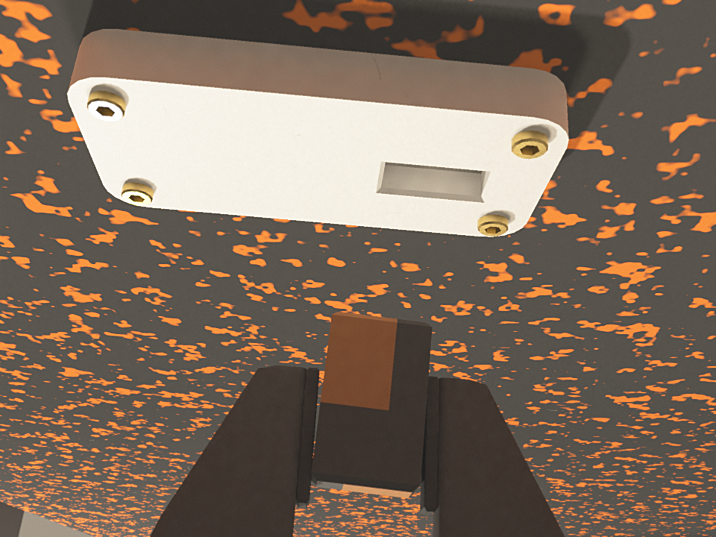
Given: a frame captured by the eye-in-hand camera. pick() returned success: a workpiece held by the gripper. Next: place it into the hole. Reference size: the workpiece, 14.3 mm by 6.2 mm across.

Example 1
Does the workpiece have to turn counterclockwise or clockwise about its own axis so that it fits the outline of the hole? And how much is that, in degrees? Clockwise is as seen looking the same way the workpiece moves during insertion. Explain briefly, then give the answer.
Across its tip, its midline runs from (338, 317) to (423, 327)
Matched to the hole, that would run from (338, 317) to (423, 327)
So it's rolled about 0°
=> 0 degrees
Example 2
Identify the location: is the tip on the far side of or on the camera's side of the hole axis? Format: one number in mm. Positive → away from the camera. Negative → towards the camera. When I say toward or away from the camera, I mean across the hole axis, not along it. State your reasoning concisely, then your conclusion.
Tip at (380, 322), hole at (434, 182)
Gap along the axis ≈ 22.7 mm
Pushed straight in, it lands at (388, 187)
Its miss has a component of 6.2 px away from the camera
Scale that way ≈ 3.32 px/mm
Offset = 6.2 / 3.32 = 1.9 mm
=> 1.9
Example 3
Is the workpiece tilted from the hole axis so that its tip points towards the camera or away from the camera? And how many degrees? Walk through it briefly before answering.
Tip at (380, 322)
20 mm back along its center line: (366, 460)
If it were straight, that would be at (372, 460)
The difference has a component of 0.1 px towards the camera
At about 1.6 px/mm, that's 0.1 / 1.6 = 0.1 mm
Its rear end leans asin(0.1 / 20) = 0° that way
=> 0 degrees
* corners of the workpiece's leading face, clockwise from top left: (338, 311), (425, 322), (421, 333), (337, 322)
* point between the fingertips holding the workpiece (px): (372, 376)
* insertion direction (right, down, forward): [0.06, -0.90, 0.42]
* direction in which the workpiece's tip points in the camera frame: [0.11, -0.90, 0.42]
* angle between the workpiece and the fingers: 3 degrees
